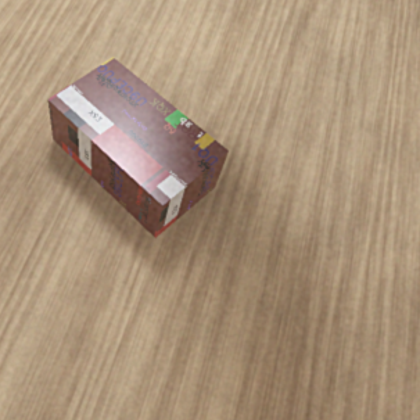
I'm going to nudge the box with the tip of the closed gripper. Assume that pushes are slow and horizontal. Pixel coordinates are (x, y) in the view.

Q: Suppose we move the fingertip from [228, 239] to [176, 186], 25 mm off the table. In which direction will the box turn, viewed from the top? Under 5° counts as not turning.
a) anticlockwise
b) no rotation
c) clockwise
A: b
